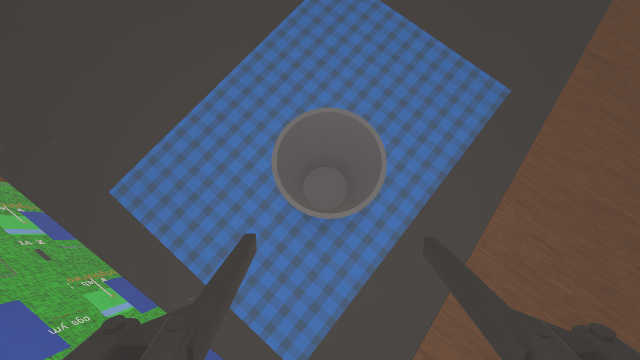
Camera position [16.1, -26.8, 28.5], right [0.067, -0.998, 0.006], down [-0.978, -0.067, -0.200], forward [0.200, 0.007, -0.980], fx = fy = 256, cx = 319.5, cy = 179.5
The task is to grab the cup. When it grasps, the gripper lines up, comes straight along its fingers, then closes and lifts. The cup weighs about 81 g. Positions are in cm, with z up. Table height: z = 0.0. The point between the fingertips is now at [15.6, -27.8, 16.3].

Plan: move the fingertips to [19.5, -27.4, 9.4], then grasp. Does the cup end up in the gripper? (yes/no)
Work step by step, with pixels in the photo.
Open fingertips: [277, 186] and [379, 188]
Their height above the table: 9.4 cm
Way in: clear.
The fingers overlap it by 2.5 cm from their tips.
Width at the pads: 7.1 cm
Once gripped, the pads press on it about 15° from head-on.
Weight: about 81 g
Center of mass: [326, 178]
The pads can hold that.
Answer: yes

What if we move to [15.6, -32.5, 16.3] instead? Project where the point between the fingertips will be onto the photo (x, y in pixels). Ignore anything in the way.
[442, 251]

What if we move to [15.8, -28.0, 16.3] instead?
[344, 241]

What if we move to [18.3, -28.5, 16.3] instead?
[355, 187]

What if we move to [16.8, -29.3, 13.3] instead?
[360, 222]
